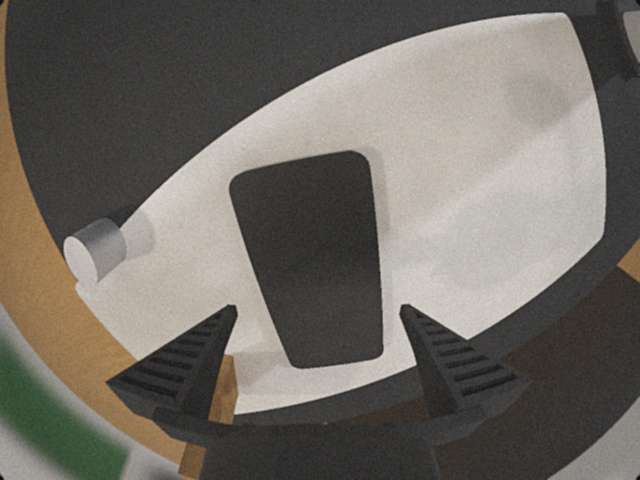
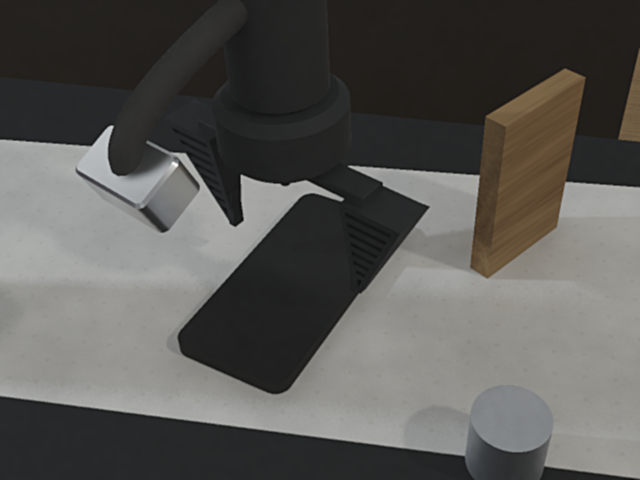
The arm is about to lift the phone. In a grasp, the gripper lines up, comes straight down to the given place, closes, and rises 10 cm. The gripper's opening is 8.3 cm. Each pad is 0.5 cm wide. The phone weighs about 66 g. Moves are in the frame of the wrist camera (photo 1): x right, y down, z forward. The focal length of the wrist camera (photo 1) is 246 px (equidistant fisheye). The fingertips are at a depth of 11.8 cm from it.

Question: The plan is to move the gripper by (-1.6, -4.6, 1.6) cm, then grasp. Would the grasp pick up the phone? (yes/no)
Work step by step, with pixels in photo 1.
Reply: Open fingertips: (219, 222) and (365, 220)
Their height above the table: -0.6 cm
Way in: a finger hits the phone at (372, 223).
Answer: no

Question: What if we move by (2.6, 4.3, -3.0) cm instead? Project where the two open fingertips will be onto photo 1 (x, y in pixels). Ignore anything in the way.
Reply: (282, 418) and (456, 401)

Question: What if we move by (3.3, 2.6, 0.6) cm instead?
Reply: (303, 354) and (444, 343)
